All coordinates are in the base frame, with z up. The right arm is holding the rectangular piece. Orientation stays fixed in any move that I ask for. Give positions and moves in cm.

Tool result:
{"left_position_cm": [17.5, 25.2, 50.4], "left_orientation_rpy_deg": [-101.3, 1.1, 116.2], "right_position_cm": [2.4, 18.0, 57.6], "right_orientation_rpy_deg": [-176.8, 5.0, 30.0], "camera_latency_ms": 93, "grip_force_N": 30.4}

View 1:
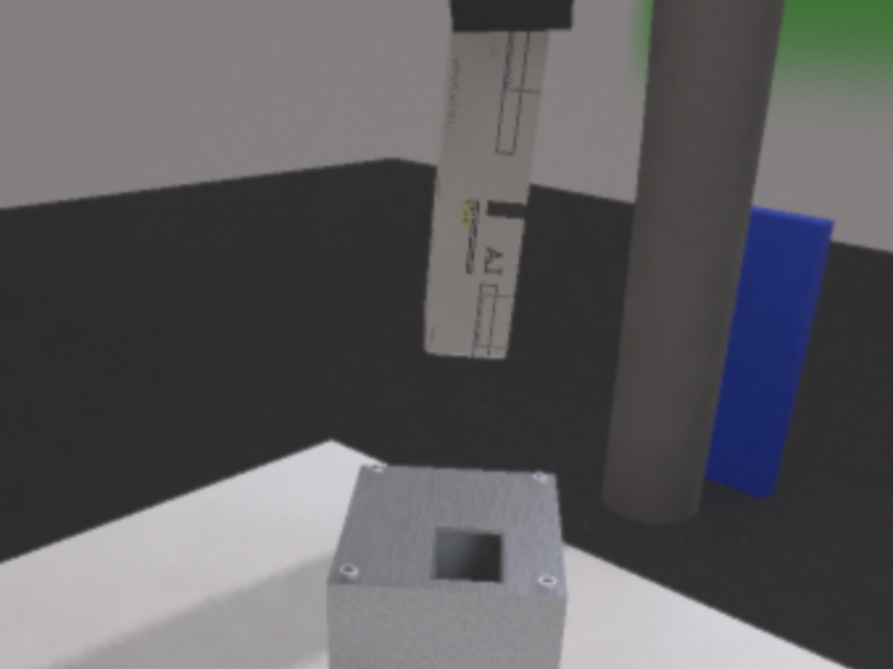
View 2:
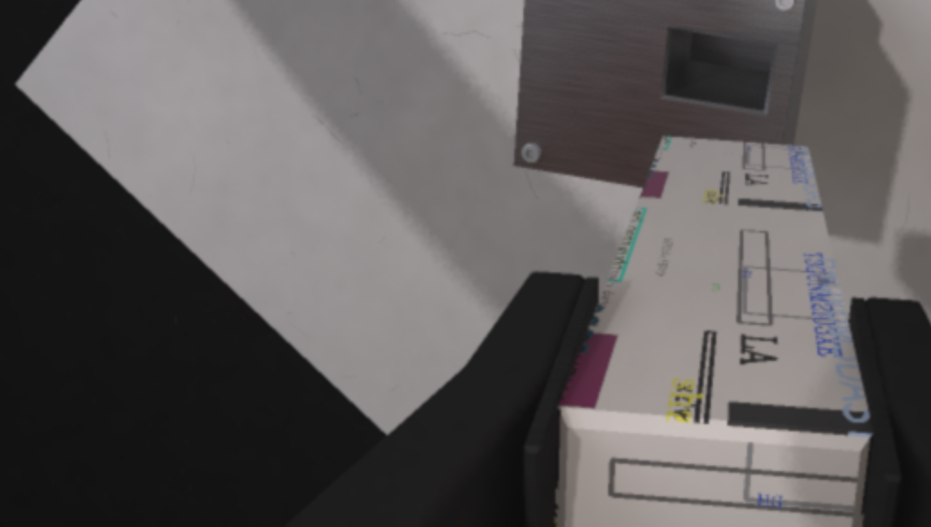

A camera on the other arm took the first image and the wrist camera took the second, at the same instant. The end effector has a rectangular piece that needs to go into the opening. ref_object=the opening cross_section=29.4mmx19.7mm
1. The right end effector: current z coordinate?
57.6 cm

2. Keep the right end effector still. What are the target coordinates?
[2.4, 18.0, 57.6]
